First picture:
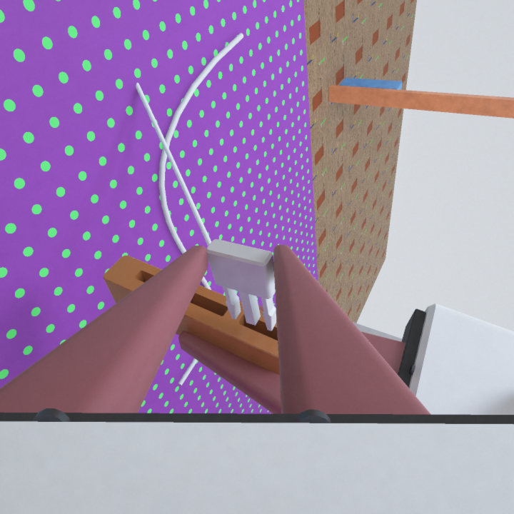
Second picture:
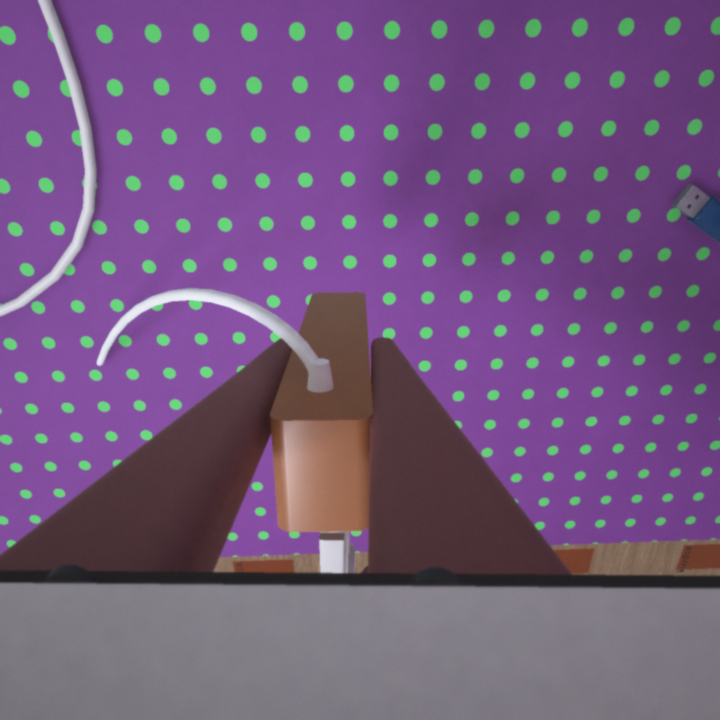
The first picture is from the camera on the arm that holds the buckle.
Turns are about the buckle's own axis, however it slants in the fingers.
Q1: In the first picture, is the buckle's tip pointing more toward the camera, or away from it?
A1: away

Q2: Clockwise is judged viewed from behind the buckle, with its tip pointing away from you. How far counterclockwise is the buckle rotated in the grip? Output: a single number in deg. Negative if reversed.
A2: -25
